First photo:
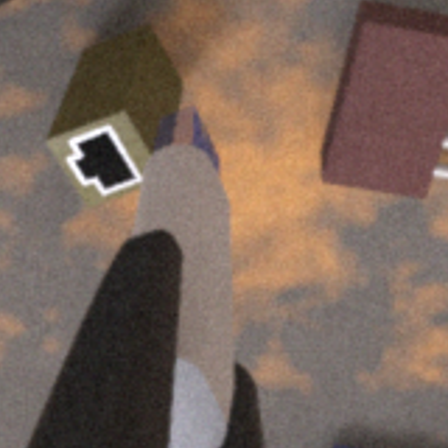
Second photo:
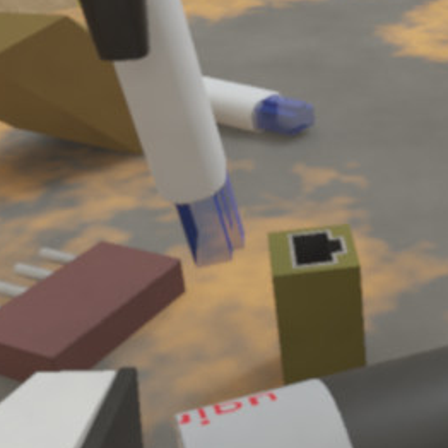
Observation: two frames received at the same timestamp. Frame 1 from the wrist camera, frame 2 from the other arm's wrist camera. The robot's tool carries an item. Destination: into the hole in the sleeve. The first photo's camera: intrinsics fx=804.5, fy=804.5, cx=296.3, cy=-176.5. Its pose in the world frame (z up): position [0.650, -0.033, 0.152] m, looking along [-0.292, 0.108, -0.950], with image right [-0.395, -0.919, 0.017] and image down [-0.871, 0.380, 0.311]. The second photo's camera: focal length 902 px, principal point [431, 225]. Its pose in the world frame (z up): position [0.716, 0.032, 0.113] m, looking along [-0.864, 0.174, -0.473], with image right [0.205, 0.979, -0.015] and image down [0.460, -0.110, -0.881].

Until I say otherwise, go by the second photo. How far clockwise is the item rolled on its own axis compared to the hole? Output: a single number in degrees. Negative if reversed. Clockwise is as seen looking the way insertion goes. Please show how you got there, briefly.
Across its leading end, its midline runs from [191, 251] to [239, 242]
Matched to the hole, that would run from [191, 252] to [239, 241]
So it's rolled about 2° clockwise
=> 2
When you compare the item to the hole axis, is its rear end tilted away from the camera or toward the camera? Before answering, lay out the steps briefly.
Leading end at [215, 247]
30 mm back along its center line: [169, 101]
If it were straight, that would be at [192, 92]
The difference has a component of 5.3 px toward the camera
At about 2.01 px/mm, that's 5.3 / 2.01 = 2.6 mm
Its rear end leans asin(2.6 / 30) = 5° that way, so its leading end points away from the camera
=> Toward
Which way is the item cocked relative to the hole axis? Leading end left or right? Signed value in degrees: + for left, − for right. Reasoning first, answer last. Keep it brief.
Leading end at [215, 247]
30 mm back along its center line: [169, 101]
If it were straight, that would be at [192, 92]
The difference has a component of 22.8 px left
At about 6.17 px/mm, that's 22.8 / 6.17 = 3.7 mm
Its rear end leans asin(3.7 / 30) = 7° that way, so its leading end points right
=> -7
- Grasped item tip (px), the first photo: [190, 137]
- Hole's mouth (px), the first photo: [106, 160]
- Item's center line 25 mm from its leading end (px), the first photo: [184, 232]
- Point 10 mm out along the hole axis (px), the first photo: [94, 201]
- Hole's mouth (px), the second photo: [312, 248]
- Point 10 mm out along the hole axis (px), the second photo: [308, 201]
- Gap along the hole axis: 2.8 mm
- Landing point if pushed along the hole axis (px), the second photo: [217, 260]
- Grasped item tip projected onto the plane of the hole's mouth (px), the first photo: [191, 127]
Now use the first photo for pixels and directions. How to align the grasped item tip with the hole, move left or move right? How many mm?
13.9 mm left
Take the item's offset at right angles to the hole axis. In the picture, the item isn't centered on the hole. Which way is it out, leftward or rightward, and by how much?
Rightward, 13.9 mm
